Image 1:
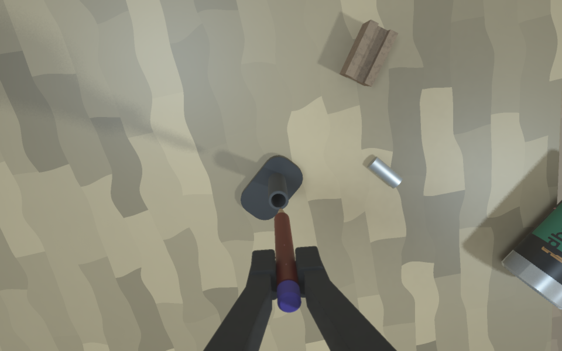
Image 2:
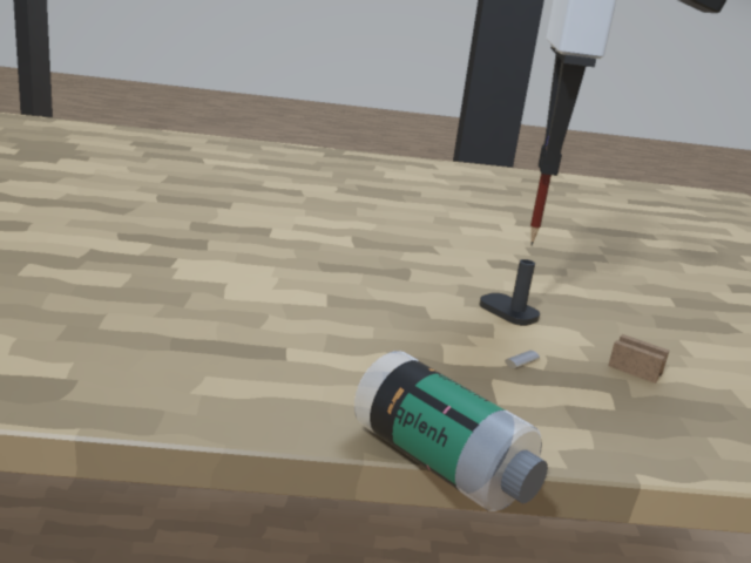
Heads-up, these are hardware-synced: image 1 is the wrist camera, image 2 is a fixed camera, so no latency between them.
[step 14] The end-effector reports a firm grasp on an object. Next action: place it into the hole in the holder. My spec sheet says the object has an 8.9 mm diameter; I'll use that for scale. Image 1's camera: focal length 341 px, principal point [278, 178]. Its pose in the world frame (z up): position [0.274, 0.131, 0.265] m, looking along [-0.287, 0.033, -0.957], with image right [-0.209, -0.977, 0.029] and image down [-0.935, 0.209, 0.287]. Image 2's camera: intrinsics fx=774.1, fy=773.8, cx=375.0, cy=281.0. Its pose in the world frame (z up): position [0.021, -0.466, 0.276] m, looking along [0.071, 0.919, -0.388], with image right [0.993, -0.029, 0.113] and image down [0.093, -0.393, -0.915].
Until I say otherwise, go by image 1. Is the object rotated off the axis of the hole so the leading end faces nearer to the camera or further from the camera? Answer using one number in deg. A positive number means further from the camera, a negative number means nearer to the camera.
0
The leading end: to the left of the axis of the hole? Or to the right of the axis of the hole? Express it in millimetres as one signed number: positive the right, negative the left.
1.0
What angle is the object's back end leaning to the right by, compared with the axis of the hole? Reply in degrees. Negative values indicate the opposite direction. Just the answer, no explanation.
0
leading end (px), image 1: [280, 207]
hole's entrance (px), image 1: [278, 200]
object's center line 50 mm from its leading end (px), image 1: [284, 245]
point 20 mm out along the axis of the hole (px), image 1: [279, 211]
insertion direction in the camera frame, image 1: [-0.03, -0.29, 0.96]
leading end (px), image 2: [531, 246]
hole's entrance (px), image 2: [527, 261]
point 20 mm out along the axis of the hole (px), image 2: [532, 239]
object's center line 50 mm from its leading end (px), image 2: [543, 189]
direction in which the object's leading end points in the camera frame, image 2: [-0.11, 0.91, 0.39]
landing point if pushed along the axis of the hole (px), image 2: [528, 262]
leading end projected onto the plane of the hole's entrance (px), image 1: [279, 199]
